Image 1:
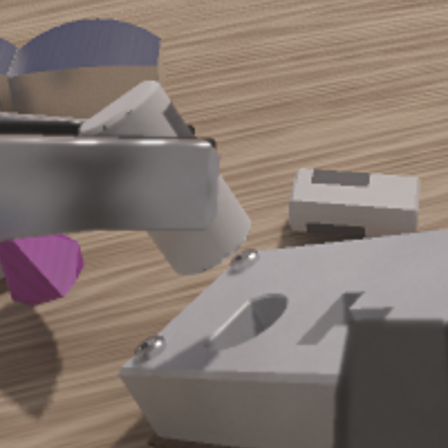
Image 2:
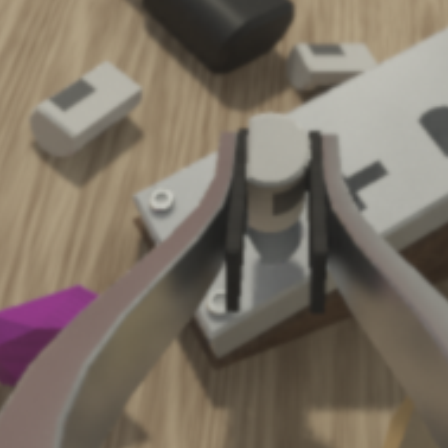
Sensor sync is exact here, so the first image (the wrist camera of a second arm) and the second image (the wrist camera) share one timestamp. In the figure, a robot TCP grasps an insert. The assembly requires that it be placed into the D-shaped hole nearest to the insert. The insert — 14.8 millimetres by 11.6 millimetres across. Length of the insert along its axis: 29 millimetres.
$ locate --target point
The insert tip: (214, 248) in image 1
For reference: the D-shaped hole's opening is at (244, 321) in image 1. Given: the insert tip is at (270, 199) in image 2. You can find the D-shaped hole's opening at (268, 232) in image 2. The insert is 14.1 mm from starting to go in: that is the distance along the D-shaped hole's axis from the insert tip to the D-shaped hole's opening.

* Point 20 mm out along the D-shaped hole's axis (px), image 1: (188, 221)
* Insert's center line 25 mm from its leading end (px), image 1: (128, 124)
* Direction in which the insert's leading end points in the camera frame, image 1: [0.52, 0.77, 0.37]
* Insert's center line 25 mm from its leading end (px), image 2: (270, 155)
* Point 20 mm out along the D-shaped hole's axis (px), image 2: (262, 194)
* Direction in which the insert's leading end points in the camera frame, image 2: [-0.02, 0.45, 0.89]
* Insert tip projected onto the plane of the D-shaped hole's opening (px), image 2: (274, 226)
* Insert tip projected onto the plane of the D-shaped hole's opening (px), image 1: (254, 318)

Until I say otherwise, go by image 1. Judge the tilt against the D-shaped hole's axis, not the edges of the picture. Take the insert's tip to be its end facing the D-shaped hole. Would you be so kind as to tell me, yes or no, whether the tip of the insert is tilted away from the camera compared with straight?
Yes

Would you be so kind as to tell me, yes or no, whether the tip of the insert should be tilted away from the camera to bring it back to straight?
No

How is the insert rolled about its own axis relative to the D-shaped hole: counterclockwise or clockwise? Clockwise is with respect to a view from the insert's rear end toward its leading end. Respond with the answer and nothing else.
Clockwise

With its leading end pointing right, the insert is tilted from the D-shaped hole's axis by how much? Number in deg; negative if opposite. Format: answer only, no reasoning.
5

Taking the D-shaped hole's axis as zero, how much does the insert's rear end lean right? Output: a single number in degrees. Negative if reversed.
-5

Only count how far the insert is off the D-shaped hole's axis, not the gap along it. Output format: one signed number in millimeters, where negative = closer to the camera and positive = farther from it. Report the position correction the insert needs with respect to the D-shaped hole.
1.1

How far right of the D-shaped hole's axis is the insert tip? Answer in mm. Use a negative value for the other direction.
1.6

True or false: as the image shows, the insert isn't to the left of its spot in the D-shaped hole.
True

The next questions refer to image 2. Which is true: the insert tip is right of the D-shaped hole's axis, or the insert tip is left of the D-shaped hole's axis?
Right

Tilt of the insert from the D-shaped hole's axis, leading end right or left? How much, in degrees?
Left, 3°
